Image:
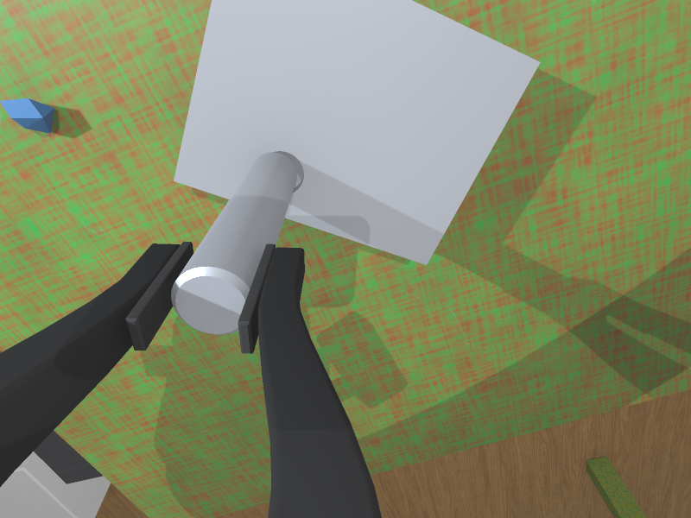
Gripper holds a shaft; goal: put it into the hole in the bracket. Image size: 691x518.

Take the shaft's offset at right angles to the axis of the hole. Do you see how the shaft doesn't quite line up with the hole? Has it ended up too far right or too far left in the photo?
It's ended up too far left.
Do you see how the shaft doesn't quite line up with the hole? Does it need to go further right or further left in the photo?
It needs to go further right.
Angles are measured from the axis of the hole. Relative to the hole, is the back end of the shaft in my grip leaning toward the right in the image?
No
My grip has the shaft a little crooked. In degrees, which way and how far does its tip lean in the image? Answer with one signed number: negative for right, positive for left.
-3°
